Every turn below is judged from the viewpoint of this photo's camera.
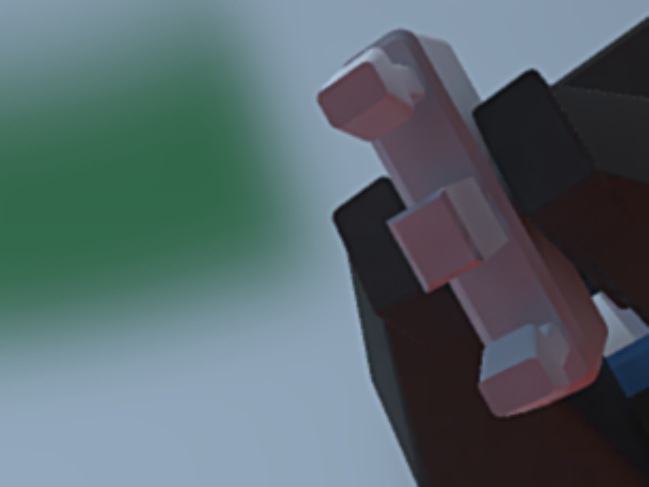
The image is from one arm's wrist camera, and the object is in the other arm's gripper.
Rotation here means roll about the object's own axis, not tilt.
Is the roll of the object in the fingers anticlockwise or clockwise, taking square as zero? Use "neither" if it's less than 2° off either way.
Clockwise
